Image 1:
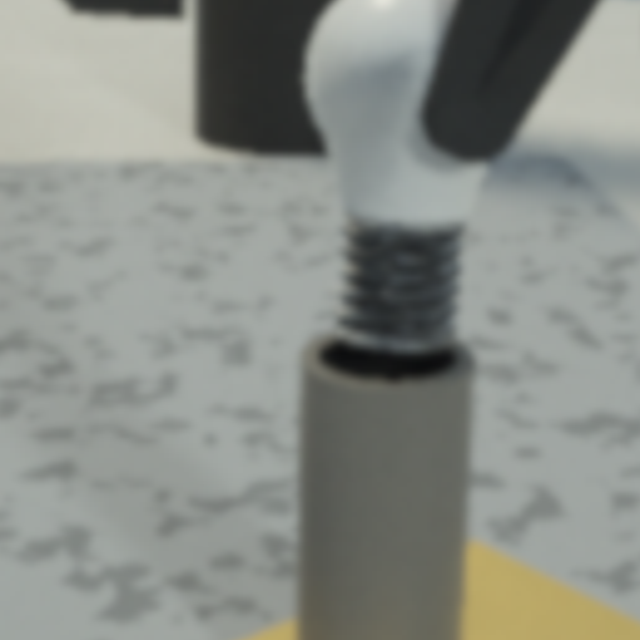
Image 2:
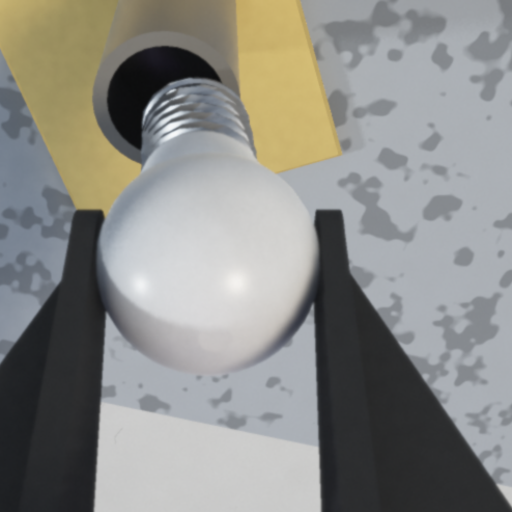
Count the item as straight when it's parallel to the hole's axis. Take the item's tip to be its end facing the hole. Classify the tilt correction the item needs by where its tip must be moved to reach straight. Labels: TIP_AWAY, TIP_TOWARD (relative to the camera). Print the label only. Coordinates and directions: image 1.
TIP_AWAY
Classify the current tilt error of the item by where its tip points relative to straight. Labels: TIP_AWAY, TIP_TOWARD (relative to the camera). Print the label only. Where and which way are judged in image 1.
TIP_TOWARD
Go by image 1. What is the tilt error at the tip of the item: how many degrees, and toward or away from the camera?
5° toward the camera
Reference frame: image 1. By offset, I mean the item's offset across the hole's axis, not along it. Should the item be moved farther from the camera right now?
No
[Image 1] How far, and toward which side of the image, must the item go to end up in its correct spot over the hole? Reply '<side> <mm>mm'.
left 0.8mm
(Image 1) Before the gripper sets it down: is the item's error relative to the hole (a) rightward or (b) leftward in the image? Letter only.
a
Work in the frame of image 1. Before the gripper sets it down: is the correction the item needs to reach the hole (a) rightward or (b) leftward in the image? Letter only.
b
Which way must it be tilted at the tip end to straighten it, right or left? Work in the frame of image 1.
right
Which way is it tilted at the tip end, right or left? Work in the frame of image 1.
left
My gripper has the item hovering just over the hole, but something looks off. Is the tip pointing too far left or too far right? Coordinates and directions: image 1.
Too far left.
